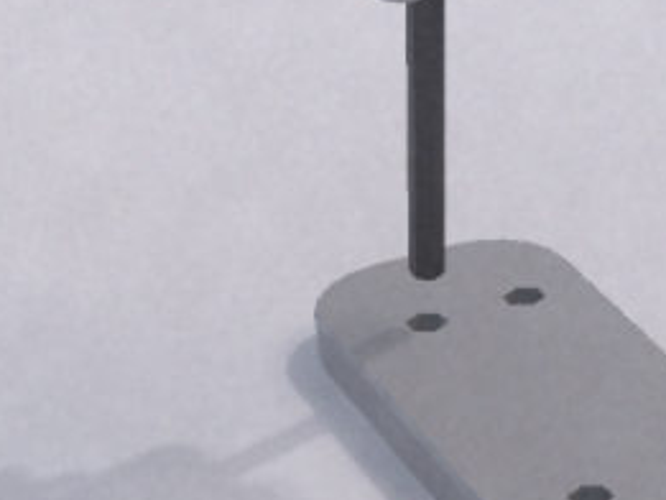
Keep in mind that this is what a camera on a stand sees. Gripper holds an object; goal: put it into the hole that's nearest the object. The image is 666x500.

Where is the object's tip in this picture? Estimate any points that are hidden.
(427, 273)

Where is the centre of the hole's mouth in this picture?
(427, 321)

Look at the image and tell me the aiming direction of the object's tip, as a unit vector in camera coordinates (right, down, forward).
[-0.05, 0.82, 0.57]

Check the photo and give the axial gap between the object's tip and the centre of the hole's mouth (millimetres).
6.4 mm

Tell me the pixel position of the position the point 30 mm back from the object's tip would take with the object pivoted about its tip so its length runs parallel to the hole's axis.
(403, 31)

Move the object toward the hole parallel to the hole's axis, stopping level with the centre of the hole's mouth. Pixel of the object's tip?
(431, 321)

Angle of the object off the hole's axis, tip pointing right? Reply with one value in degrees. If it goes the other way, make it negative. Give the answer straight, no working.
-5

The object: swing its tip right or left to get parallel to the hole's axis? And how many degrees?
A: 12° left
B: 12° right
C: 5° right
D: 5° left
C

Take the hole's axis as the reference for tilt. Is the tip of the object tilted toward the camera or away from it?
away

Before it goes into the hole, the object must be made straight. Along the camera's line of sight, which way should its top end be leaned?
Away from the camera

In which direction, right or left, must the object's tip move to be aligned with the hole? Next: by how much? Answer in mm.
left, 0.6 mm

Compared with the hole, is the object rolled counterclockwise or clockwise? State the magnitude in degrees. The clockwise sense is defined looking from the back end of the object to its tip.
Can't tell exactly from this view: probably between 16° clockwise and 16° counterclockwise. I'd look again from closer, or from another side.

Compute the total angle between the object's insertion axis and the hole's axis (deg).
5°
